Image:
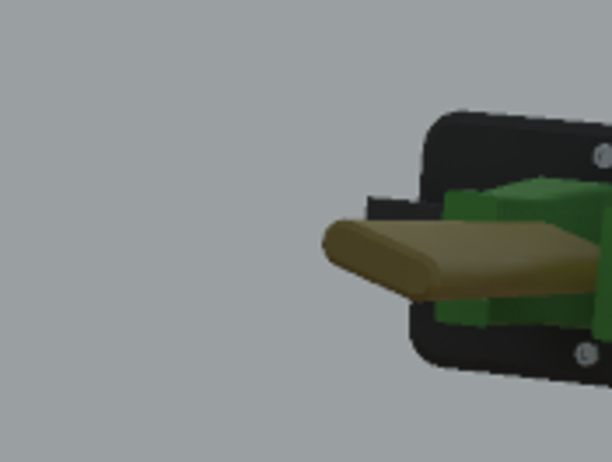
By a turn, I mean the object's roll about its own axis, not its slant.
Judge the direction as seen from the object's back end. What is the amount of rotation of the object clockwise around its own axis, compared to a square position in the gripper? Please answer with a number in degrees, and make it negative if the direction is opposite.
-17.3
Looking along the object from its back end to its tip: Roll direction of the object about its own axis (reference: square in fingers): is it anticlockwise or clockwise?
anticlockwise
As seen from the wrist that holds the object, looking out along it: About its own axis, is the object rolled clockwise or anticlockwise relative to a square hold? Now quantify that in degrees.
anticlockwise, 17.3°
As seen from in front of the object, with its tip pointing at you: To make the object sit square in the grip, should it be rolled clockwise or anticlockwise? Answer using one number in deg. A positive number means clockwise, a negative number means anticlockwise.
-17.3
